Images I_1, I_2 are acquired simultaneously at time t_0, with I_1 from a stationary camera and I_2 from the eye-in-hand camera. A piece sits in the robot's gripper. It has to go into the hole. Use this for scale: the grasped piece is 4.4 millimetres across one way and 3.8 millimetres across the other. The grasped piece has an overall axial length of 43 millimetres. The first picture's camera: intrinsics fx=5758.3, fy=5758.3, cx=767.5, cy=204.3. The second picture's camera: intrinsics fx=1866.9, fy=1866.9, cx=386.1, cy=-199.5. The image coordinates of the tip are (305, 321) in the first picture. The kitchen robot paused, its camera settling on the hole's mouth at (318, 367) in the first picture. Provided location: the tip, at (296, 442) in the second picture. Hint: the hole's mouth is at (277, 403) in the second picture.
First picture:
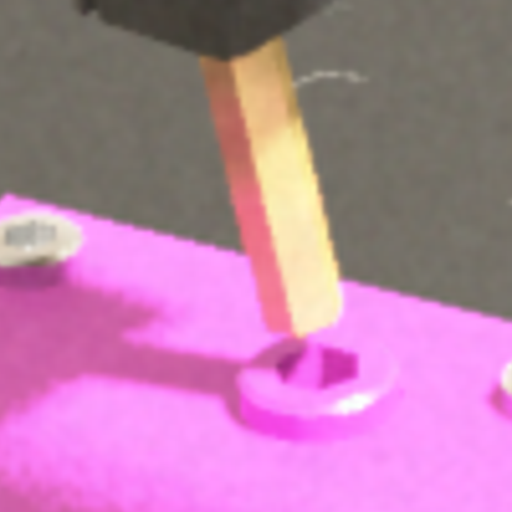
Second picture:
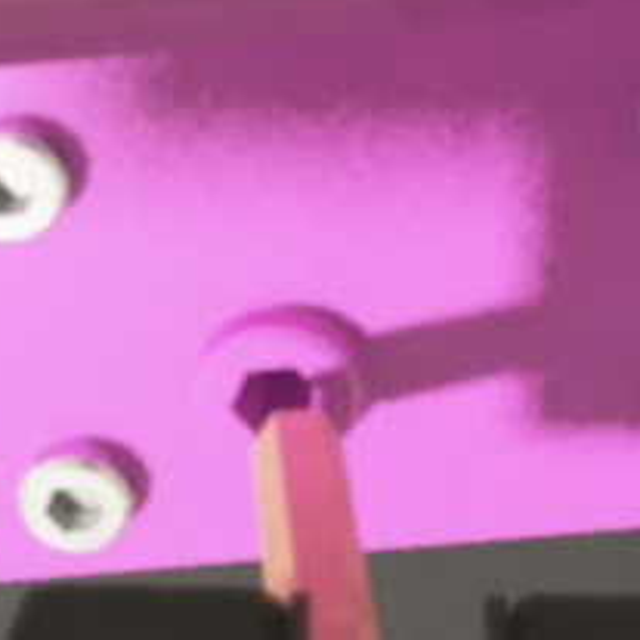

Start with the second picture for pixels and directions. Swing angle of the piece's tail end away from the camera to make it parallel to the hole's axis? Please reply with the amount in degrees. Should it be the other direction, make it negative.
+3
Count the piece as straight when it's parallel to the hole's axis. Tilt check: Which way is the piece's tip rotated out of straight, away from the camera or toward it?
The tip is rotated 3° away from the camera.
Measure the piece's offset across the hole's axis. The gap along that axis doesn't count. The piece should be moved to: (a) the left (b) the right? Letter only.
a
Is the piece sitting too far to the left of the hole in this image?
No
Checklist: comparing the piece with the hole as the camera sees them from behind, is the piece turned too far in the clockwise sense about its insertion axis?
Yes
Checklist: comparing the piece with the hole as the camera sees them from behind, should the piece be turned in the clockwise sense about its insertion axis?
No
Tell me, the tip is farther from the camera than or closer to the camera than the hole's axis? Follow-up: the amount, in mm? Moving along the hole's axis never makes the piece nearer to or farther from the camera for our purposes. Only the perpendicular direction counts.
0 mm
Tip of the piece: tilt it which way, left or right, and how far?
9° to the right
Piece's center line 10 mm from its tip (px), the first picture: (264, 149)
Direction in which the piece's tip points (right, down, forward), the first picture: [0.17, 0.89, 0.43]
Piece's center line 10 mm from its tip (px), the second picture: (317, 590)
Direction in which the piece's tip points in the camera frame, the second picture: [-0.14, -0.31, 0.94]
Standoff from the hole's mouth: 2 mm
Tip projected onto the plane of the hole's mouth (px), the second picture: (299, 413)
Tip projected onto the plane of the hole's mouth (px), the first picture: (308, 357)
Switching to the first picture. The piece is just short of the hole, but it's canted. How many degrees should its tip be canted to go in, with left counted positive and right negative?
+8°
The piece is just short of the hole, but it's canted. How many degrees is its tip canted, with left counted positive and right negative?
-8°
